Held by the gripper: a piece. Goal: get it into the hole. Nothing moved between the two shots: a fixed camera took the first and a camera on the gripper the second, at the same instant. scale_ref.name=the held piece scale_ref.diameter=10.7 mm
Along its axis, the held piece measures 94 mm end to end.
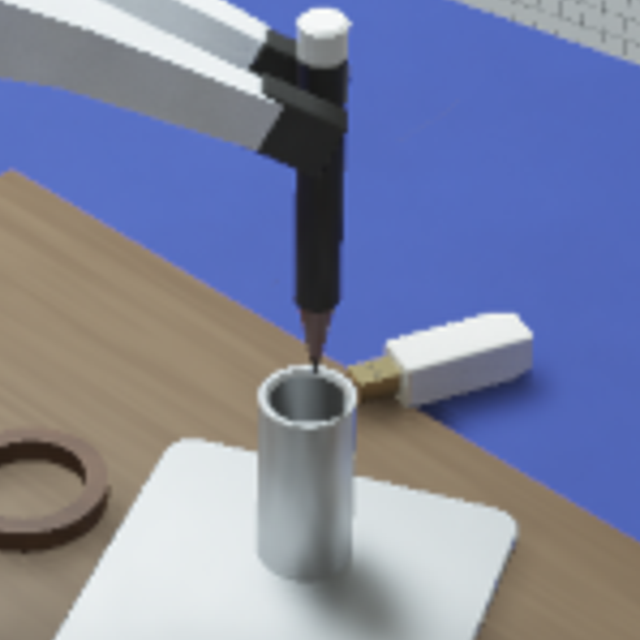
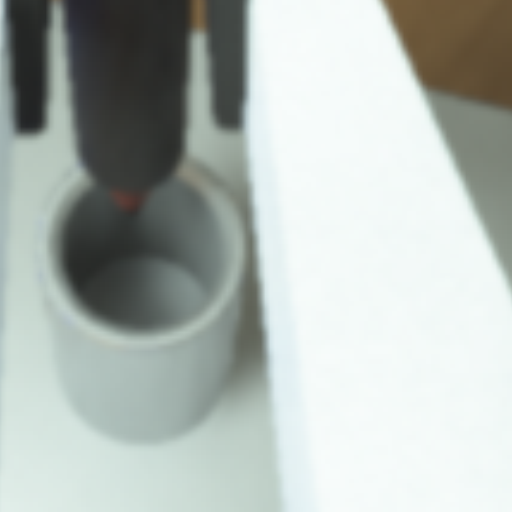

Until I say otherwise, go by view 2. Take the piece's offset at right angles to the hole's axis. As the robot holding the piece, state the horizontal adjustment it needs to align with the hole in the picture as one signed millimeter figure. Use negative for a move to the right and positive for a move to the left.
-1 mm
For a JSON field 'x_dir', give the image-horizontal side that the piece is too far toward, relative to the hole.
left
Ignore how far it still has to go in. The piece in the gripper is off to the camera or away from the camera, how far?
Away from the camera, 1 mm.
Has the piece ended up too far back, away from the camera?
Yes
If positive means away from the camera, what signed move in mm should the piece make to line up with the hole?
-1 mm
